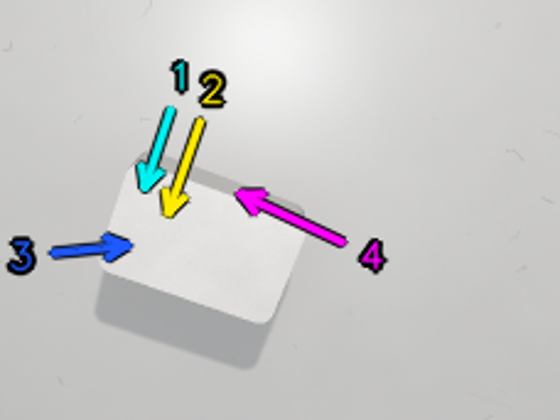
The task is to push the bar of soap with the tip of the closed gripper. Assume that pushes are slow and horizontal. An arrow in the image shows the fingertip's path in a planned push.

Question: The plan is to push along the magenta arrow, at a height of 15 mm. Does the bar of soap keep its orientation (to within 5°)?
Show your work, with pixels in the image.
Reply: The push goes from (342, 242) to (241, 194).
In the image, it goes mostly left.
The center of mass is at (204, 237).
The push's line passes above the center of mass.
Pushing left, above the center of mass, turns it counterclockwise.
Answer: No.
